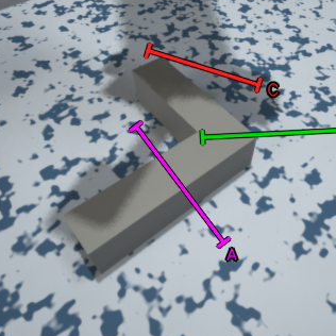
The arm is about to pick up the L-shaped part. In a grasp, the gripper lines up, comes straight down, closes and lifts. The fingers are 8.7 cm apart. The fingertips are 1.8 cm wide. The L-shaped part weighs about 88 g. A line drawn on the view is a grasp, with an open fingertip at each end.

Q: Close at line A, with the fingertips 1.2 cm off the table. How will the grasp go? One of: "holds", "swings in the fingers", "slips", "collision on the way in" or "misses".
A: holds
